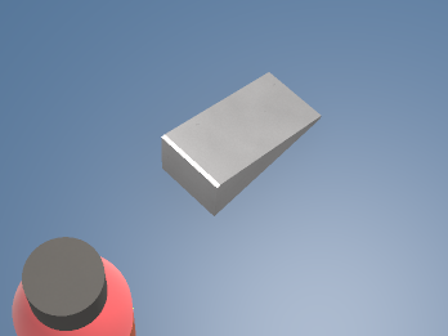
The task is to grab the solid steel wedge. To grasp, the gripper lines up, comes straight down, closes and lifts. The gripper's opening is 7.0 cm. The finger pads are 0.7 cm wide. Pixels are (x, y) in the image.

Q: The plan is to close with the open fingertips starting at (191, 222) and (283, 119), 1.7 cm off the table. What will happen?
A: It slips out of the fingers as they lift.
